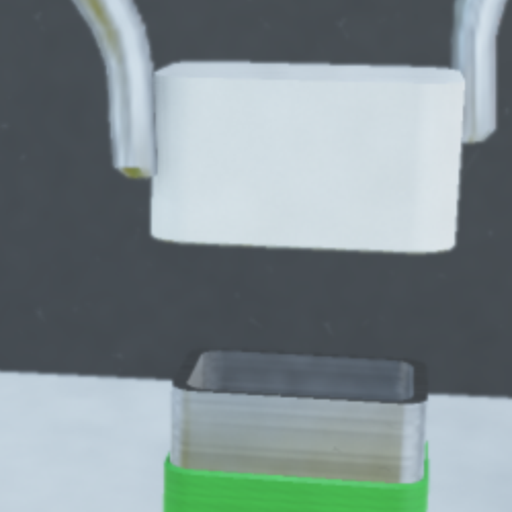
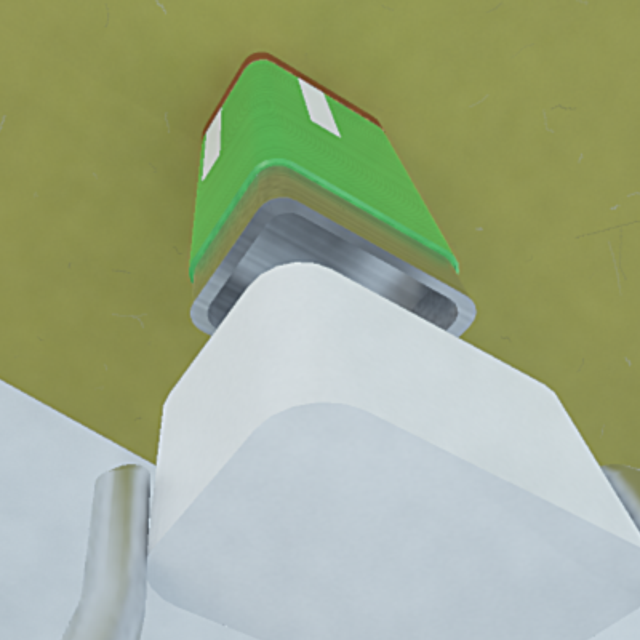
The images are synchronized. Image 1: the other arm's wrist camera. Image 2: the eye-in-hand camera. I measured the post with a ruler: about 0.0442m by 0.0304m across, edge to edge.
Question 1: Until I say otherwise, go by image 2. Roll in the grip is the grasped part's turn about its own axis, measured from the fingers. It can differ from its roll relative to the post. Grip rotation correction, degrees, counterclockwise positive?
+29.0°

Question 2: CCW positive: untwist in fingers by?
+29.0°

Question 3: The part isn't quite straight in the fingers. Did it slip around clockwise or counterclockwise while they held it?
It slipped around clockwise, 29.0 degrees.
